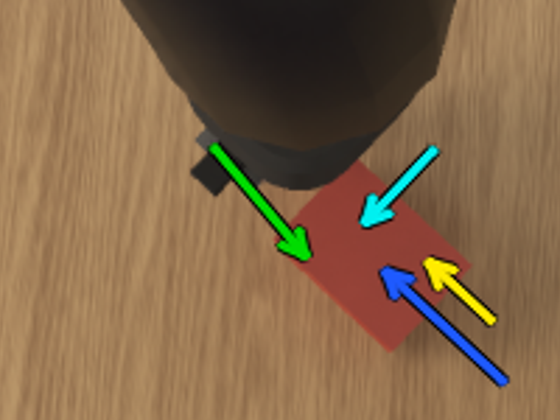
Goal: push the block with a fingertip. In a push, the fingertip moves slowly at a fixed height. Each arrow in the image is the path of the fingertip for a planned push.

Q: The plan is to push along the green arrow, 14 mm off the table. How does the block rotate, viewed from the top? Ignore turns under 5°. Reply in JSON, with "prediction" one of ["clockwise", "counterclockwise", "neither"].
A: {"prediction": "counterclockwise"}
